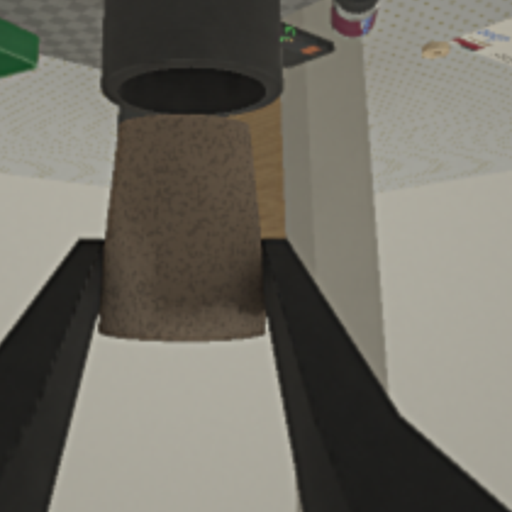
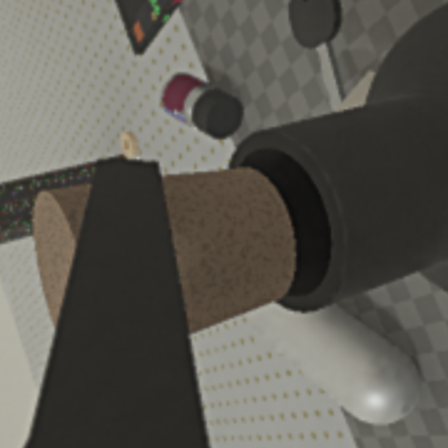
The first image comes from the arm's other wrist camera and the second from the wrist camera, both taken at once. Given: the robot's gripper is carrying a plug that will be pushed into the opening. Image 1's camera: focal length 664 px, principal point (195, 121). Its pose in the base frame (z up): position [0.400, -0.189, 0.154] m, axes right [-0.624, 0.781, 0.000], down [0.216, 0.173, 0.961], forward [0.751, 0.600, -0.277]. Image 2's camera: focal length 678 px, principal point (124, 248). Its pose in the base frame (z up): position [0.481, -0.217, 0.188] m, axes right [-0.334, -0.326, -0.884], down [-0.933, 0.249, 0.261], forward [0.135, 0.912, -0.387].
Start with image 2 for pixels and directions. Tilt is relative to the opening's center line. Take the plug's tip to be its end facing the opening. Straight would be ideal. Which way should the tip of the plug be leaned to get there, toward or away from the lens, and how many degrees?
Away from the lens, 3°

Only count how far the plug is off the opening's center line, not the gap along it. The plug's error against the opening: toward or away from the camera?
Toward

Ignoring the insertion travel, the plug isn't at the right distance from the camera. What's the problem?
It's too close to the camera.

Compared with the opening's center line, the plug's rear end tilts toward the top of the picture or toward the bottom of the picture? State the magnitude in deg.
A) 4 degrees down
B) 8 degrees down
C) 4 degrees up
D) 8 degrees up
C

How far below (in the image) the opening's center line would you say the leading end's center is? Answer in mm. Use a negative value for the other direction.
0.9

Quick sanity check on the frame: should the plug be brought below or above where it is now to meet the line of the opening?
Above
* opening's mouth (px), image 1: (192, 93)
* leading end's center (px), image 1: (184, 127)
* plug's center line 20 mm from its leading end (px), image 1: (183, 240)
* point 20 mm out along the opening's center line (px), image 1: (191, 199)
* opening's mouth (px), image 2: (277, 223)
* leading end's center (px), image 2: (254, 235)
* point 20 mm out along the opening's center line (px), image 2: (183, 252)
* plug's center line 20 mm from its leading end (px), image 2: (149, 260)
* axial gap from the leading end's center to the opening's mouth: 7.4 mm
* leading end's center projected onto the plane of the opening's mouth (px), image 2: (287, 225)
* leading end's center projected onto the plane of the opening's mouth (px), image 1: (184, 89)
